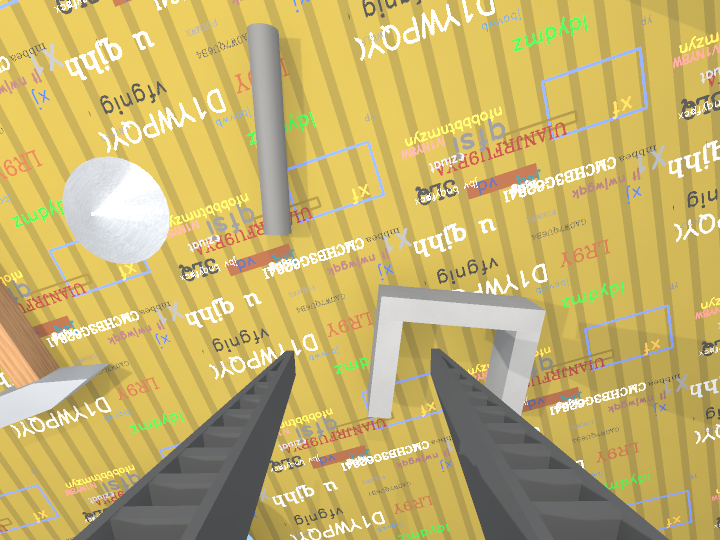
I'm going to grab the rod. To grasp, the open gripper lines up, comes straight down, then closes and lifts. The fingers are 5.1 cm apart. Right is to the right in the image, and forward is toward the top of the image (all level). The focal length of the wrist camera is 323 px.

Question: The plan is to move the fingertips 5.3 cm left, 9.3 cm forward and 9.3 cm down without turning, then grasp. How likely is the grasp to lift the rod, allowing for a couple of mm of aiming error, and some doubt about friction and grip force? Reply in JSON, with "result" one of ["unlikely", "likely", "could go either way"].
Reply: {"result": "could go either way"}

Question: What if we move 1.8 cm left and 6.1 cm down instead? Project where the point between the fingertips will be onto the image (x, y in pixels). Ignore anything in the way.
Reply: [329, 306]

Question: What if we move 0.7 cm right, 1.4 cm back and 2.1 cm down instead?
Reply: [377, 366]
